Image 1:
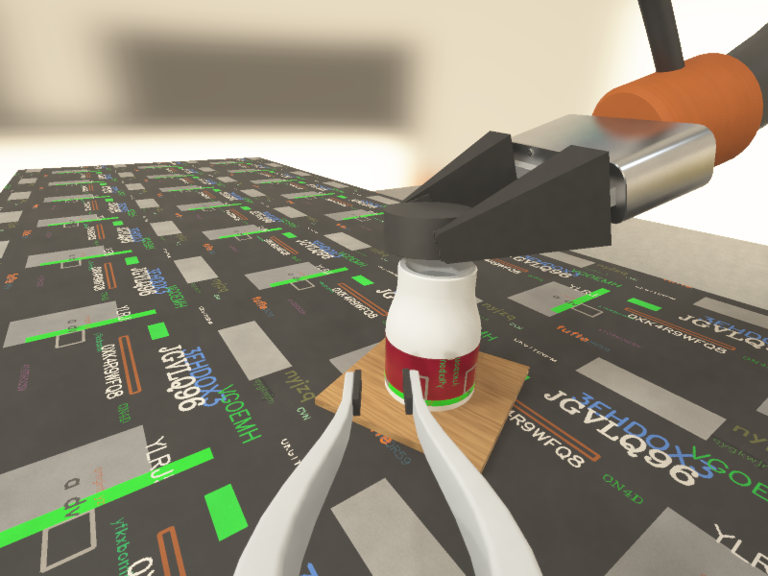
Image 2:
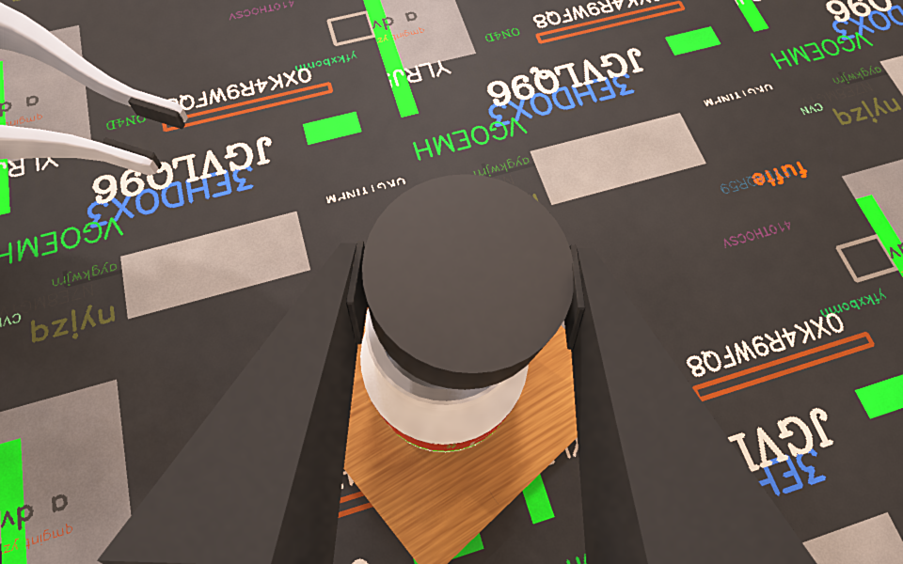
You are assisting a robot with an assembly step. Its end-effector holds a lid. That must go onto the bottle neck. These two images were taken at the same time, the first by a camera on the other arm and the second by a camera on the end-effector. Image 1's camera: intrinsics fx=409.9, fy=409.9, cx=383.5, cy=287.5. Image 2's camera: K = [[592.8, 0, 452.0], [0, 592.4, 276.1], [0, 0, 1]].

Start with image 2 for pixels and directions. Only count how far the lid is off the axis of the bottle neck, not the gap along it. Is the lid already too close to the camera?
No

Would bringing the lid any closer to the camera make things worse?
No

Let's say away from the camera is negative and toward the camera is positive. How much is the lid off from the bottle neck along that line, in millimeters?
-5.3 mm

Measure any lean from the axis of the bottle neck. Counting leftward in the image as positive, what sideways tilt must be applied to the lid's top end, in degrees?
3°

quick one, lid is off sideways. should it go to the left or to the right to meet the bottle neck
to the left

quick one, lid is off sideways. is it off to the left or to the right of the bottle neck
to the right

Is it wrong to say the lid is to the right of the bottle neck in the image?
No
